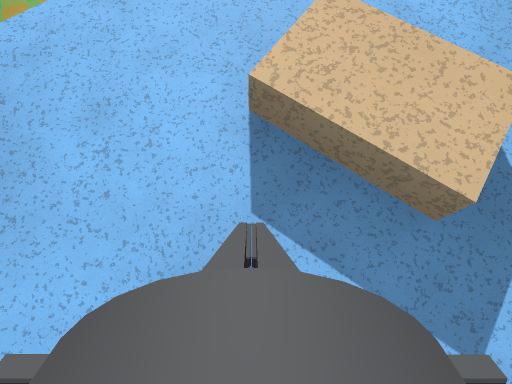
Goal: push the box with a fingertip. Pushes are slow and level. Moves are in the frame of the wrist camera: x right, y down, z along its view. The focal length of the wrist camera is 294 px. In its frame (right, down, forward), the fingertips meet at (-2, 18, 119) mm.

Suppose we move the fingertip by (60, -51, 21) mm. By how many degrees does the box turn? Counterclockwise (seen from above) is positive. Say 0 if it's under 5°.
13
